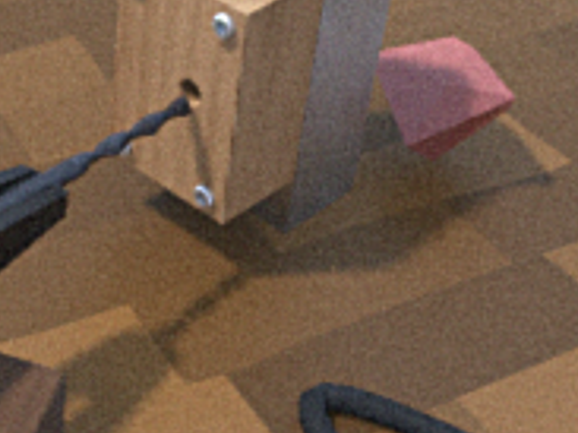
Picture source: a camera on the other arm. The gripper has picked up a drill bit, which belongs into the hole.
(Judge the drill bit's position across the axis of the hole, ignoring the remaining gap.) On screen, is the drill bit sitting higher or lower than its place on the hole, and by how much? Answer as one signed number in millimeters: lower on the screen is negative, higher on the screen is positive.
-2.2 mm
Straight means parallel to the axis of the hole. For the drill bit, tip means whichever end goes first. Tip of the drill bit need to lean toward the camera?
Yes
